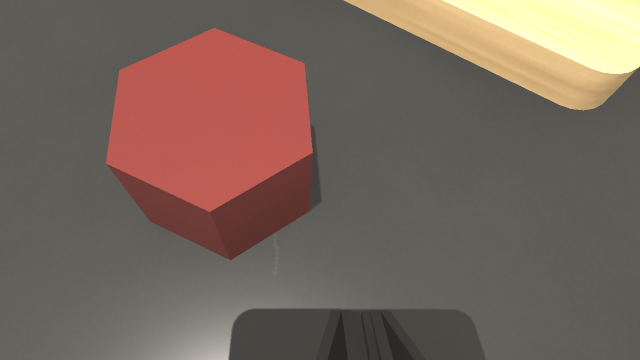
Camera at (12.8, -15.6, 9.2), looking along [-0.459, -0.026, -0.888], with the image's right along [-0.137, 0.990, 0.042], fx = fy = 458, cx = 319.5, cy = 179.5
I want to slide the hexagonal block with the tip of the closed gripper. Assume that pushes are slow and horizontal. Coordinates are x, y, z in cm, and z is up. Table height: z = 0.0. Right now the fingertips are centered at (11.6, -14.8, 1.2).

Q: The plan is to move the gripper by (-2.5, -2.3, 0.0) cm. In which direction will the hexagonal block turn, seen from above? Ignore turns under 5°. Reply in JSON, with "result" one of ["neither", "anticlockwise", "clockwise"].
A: {"result": "neither"}

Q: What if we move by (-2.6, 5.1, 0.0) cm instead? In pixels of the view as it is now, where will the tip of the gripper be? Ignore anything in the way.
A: (634, 240)

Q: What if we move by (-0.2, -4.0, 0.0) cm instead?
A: (127, 294)

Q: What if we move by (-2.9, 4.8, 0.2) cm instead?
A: (623, 217)
